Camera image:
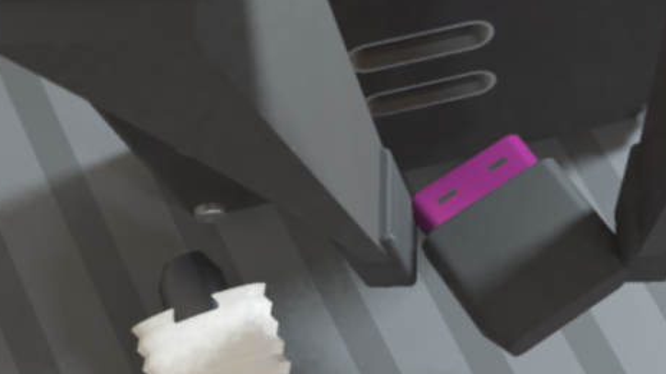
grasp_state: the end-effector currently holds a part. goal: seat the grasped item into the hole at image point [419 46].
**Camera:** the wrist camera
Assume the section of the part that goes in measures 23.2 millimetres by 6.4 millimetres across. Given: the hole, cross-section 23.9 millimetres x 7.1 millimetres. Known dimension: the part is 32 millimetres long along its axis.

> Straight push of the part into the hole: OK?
No. Tilt the part's tail end 21° left and 7° away from the camera, pivoting on its leading end. Shift the part 1.7 mm left and 9.8 mm toward the camera. Then slide it straight in.

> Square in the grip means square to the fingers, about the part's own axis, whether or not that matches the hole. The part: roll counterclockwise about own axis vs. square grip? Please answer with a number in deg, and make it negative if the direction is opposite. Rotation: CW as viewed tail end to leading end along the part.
+4

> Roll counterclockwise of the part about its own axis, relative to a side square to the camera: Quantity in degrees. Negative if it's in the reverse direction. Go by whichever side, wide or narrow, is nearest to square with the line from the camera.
-11
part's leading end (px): (463, 173)
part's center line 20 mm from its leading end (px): (529, 259)
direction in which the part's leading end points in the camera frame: [-0.57, -0.75, 0.33]
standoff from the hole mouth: 19.8 mm
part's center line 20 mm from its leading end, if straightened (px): (491, 282)
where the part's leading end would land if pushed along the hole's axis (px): (437, 72)
